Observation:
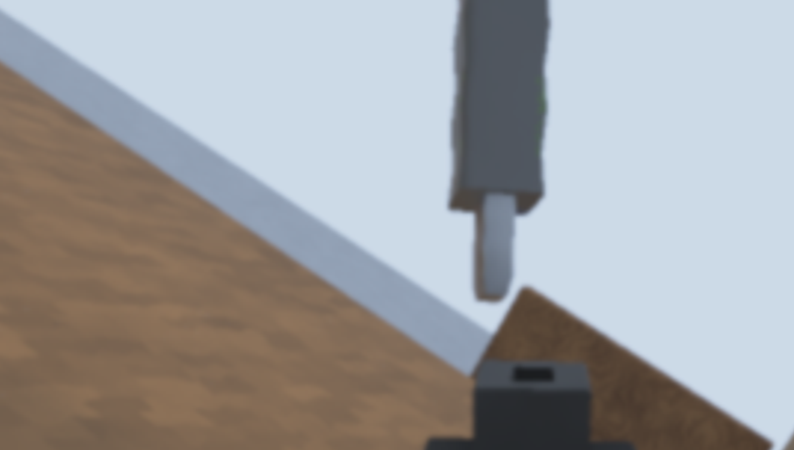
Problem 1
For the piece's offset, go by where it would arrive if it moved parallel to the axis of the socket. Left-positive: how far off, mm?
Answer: 5 mm
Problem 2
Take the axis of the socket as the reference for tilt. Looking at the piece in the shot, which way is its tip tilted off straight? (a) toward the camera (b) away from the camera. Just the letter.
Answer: a
